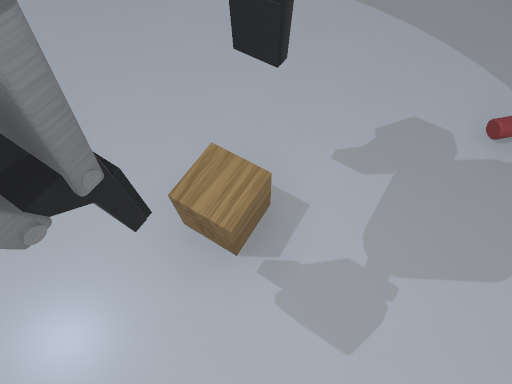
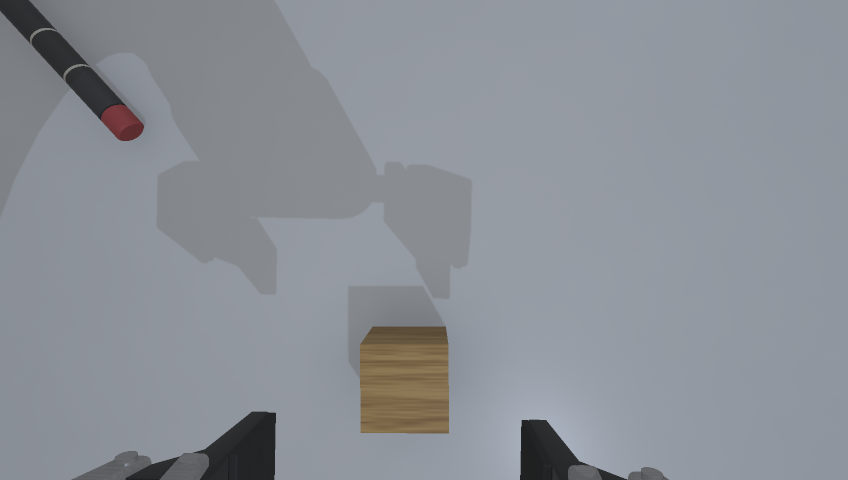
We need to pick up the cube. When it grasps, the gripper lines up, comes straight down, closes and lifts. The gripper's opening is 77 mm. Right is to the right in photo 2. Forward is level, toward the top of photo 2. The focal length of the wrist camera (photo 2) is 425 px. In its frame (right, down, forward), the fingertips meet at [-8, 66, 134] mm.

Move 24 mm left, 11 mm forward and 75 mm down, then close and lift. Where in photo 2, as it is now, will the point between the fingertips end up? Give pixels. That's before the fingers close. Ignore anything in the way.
[361, 352]

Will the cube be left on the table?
Yes.

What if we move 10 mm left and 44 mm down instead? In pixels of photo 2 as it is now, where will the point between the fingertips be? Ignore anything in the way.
[383, 398]

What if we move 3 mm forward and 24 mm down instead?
[402, 409]

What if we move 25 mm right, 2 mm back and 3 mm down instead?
[477, 454]

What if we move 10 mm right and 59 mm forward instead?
[429, 263]

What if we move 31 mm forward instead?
[397, 353]
